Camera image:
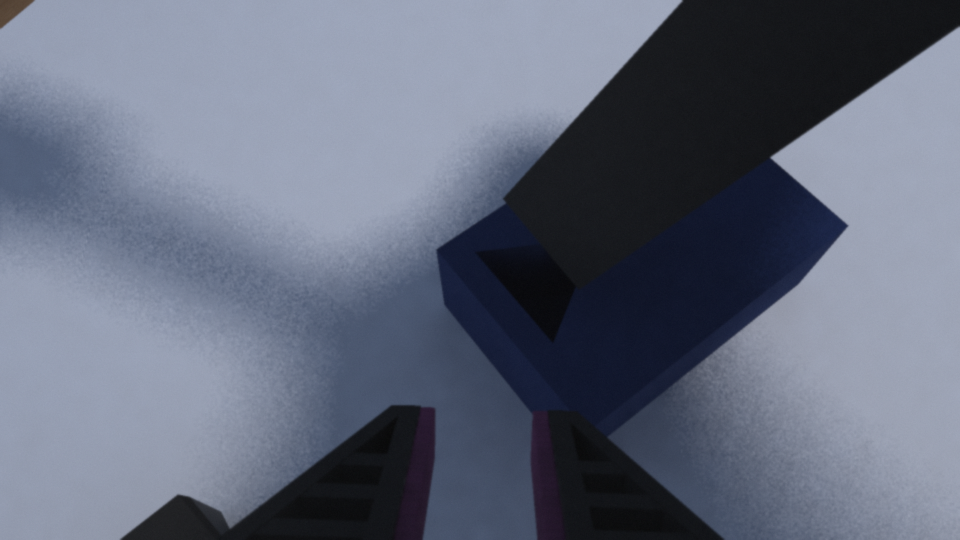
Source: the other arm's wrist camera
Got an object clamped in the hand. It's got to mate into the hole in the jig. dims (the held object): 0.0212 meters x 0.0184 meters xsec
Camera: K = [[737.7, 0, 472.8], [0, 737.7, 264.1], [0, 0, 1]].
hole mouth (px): (540,276)
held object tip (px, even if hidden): (559,229)
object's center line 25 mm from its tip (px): (634,163)
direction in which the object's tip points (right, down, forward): [-0.37, 0.37, 0.85]
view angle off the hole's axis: 26 deg
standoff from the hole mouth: 10.8 mm
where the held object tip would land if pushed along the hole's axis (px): (554,256)

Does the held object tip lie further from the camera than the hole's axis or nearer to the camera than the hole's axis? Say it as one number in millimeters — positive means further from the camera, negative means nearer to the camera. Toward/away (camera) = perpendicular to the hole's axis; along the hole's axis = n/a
4.7

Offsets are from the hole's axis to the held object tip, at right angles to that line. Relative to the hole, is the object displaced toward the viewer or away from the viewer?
Away from the viewer

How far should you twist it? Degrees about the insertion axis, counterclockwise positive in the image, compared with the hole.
-7

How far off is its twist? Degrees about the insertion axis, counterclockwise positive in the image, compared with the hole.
+7
